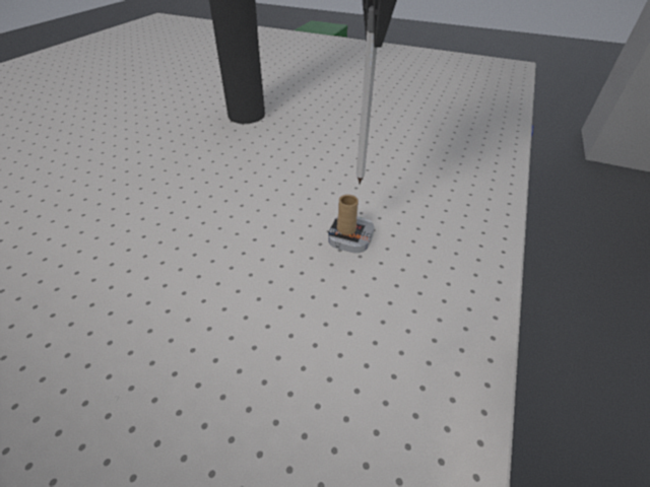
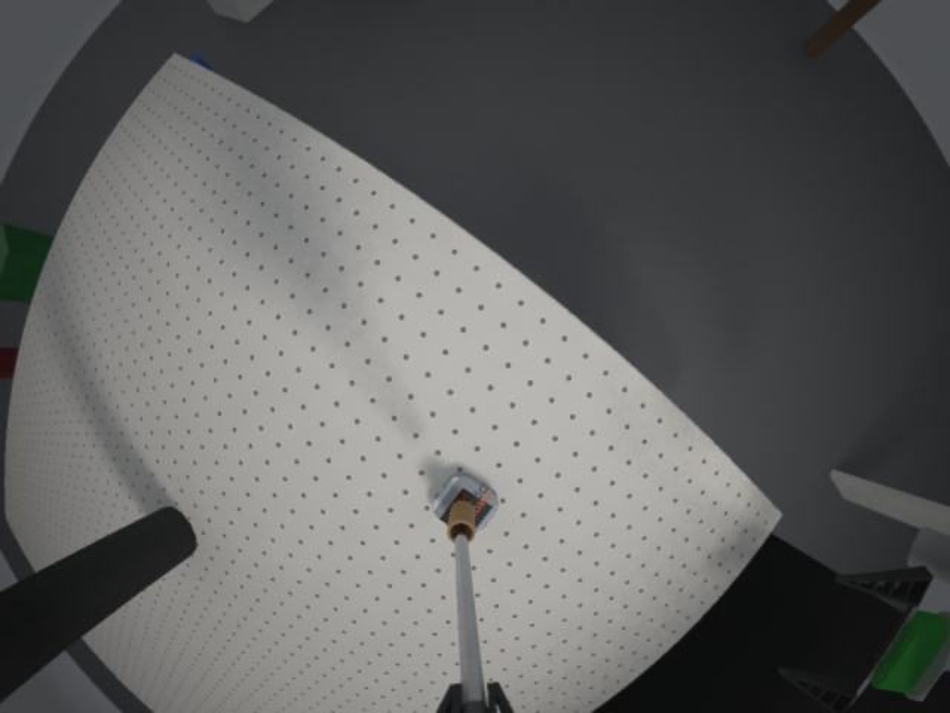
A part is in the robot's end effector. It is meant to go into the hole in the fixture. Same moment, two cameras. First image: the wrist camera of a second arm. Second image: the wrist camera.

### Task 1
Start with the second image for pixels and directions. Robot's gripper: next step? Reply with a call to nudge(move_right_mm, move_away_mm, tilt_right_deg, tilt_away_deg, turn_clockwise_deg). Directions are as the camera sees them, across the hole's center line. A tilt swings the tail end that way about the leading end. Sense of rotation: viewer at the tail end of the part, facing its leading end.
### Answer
nudge(0.4, 8.7, -4, -1, 0)
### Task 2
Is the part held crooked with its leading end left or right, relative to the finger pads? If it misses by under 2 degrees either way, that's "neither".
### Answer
Left
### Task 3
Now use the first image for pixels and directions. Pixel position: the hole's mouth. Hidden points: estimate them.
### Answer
(348, 200)
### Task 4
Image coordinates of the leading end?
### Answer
(359, 184)
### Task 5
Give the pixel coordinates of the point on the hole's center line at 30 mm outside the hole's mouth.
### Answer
(350, 170)
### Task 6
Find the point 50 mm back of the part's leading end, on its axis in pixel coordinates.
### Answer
(364, 132)
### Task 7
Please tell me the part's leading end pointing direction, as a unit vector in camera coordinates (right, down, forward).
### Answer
[0.01, 0.69, 0.73]
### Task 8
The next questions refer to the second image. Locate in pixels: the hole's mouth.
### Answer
(461, 533)
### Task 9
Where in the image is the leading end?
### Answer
(460, 531)
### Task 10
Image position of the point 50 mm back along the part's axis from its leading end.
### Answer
(464, 582)
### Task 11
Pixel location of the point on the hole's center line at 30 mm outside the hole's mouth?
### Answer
(459, 557)
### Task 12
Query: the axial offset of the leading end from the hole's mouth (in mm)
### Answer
15.1 mm
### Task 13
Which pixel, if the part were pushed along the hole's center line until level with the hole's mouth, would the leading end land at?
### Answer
(461, 520)
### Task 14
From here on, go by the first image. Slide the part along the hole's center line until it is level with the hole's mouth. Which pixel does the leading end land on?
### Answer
(358, 198)
